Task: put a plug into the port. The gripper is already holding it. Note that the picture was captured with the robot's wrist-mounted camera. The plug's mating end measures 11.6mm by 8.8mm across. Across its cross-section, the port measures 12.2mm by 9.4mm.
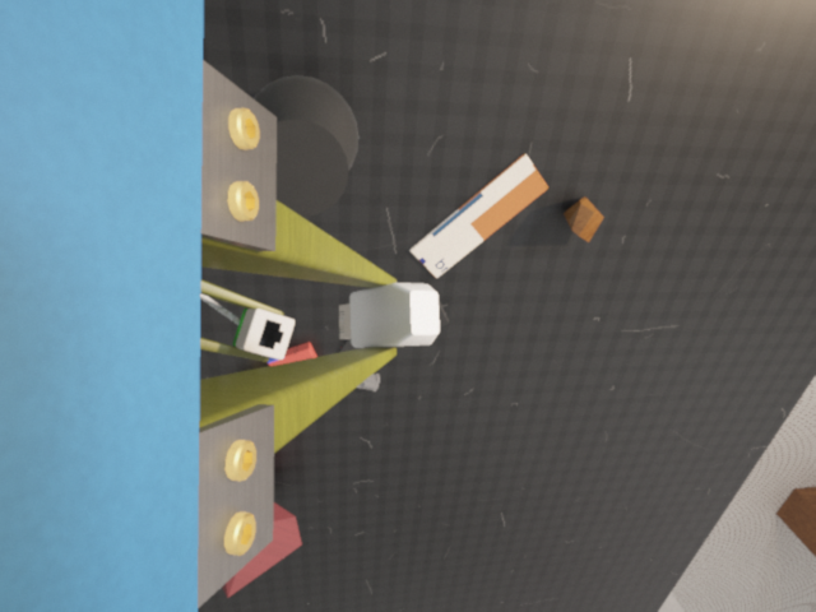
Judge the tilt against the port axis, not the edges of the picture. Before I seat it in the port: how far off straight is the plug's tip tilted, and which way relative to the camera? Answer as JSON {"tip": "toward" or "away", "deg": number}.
{"tip": "toward", "deg": 2}
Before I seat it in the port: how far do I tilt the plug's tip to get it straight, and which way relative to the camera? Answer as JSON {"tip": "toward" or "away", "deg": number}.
{"tip": "away", "deg": 2}
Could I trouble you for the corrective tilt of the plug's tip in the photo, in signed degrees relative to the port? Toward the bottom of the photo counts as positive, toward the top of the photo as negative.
-5°
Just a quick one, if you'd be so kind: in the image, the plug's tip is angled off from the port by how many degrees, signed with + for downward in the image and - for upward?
+5°
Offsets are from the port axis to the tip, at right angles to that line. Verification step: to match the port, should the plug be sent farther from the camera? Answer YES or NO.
NO
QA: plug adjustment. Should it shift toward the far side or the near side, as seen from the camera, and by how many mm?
Near side, 10.6 mm
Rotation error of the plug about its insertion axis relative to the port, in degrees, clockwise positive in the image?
-18
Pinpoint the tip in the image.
(347,322)
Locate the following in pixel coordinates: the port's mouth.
(270,334)
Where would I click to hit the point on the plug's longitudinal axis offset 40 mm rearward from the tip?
(412,314)
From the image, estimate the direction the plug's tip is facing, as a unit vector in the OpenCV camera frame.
[-0.56, 0.09, 0.82]
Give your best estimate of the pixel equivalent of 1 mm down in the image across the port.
2.3
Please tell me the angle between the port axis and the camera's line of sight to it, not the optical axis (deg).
16°
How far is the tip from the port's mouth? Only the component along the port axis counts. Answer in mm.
57.0 mm
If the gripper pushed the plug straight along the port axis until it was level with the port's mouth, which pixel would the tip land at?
(295,319)
